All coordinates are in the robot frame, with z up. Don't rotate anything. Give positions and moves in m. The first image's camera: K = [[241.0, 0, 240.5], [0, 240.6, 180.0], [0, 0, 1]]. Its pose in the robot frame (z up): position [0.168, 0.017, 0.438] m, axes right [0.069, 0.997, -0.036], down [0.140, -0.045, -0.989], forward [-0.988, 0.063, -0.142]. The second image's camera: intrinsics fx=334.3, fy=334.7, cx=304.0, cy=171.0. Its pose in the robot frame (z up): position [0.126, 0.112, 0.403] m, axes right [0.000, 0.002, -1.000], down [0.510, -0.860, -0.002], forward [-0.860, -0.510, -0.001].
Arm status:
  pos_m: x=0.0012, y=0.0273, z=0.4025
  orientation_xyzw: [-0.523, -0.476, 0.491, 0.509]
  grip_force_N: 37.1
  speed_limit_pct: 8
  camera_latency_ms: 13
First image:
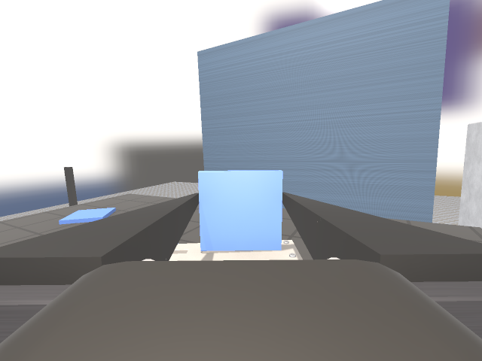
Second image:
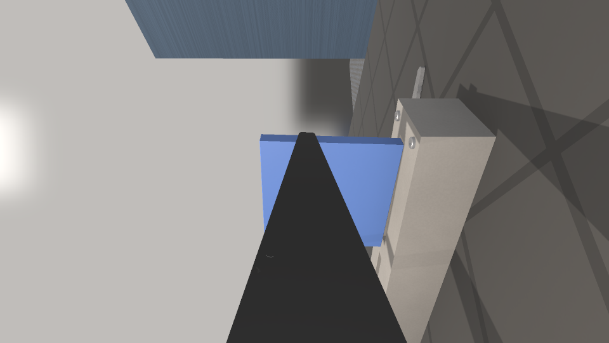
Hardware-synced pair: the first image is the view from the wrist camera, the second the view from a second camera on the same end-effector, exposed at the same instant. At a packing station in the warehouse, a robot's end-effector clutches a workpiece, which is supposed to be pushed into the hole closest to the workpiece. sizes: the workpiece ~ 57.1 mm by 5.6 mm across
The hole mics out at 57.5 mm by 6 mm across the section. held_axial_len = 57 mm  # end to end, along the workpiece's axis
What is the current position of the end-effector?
x=0.0012, y=0.0273, z=0.4025
